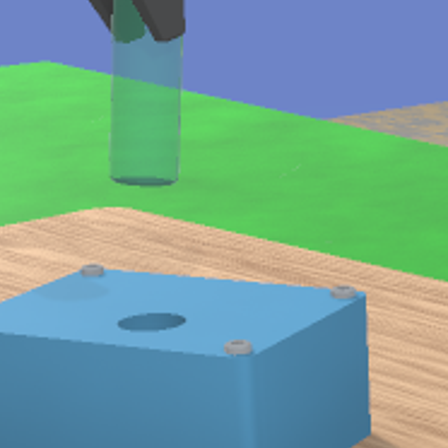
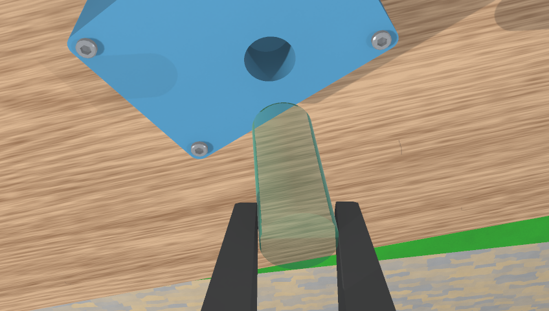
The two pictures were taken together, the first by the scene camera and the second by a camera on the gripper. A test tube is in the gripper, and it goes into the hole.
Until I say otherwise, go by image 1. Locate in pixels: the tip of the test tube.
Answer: (143, 181)
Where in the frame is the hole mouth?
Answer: (151, 322)
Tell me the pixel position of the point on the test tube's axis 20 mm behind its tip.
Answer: (146, 99)
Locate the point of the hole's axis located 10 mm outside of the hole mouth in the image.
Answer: (149, 283)
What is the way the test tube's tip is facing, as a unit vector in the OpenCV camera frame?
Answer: [-0.05, 0.96, 0.29]
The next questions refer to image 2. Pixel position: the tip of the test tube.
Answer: (281, 126)
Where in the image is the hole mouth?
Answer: (269, 59)
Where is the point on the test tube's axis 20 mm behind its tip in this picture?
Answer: (288, 170)
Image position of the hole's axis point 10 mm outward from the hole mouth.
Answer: (271, 76)
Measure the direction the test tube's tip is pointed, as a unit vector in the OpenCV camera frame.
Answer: [-0.07, -0.60, 0.80]
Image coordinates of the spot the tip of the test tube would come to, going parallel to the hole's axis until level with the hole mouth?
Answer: (273, 59)
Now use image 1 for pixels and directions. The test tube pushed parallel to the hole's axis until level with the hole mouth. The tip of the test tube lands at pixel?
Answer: (154, 322)
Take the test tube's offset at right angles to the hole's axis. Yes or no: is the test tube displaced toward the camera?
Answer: Yes
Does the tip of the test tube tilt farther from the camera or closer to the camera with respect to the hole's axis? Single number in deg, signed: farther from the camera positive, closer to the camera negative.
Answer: -2
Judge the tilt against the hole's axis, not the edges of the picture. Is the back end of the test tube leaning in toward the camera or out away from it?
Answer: away
